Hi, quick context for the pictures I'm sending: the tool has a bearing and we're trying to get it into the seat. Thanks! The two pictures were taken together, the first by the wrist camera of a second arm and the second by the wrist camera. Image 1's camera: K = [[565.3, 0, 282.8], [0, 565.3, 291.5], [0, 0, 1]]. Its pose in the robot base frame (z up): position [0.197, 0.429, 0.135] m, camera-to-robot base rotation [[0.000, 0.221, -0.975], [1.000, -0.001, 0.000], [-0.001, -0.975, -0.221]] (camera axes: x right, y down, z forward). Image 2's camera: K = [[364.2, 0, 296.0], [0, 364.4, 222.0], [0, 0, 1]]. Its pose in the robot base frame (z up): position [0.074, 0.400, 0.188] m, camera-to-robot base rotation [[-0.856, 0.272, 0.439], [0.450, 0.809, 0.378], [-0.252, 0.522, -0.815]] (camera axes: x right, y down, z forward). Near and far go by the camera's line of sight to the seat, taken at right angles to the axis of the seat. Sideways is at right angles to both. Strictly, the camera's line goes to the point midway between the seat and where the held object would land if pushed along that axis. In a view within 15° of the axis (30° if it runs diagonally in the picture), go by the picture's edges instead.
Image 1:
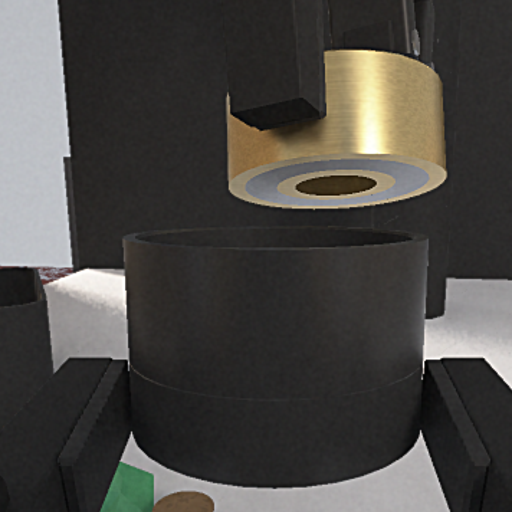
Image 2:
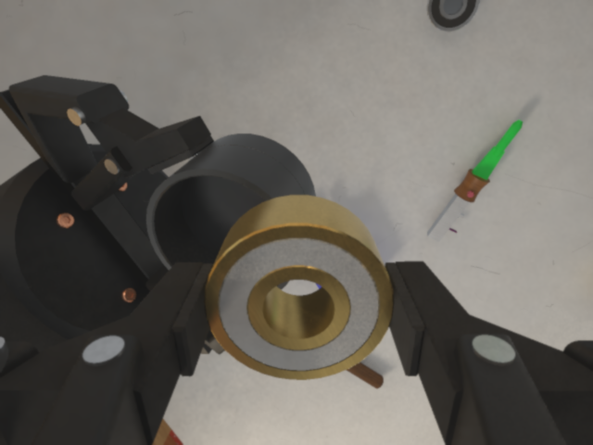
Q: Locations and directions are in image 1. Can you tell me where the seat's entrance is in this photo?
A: [276, 234]

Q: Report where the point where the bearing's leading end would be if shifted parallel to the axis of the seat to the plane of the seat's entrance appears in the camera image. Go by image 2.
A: [304, 253]

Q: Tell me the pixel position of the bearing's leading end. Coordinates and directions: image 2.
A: [299, 269]

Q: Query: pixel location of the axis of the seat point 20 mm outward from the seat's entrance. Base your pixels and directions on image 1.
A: [275, 64]

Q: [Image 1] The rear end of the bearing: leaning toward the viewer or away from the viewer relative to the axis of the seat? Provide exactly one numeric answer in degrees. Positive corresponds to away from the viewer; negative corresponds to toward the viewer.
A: 14

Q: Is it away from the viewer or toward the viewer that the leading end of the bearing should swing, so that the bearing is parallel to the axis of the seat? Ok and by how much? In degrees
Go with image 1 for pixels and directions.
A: away, 14 degrees

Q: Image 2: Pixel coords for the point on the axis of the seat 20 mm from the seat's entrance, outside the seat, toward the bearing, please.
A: [178, 303]

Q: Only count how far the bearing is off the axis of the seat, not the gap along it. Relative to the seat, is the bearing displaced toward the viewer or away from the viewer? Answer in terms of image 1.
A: Away from the viewer

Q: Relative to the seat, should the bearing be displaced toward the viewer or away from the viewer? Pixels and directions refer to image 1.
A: Toward the viewer

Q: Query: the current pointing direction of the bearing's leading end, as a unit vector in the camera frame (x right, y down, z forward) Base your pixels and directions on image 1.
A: [0.03, 1.00, -0.06]

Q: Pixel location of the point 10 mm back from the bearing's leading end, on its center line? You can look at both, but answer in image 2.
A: [298, 298]

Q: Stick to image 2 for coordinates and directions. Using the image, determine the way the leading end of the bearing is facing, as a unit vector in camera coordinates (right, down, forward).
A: [0.01, -0.40, 0.92]

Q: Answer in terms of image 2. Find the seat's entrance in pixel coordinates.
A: [220, 243]

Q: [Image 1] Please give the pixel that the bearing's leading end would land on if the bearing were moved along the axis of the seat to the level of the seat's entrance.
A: [335, 225]

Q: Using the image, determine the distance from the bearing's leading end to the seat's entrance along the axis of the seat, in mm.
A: 6 mm

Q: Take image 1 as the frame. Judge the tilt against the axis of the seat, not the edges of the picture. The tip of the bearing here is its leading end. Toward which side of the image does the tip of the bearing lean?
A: Right

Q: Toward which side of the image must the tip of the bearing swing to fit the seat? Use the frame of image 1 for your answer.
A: Left

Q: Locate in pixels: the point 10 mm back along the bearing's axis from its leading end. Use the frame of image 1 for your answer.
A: [333, 122]

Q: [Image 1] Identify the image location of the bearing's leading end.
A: [335, 186]

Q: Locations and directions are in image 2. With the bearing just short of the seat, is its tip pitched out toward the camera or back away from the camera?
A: Back away from the camera
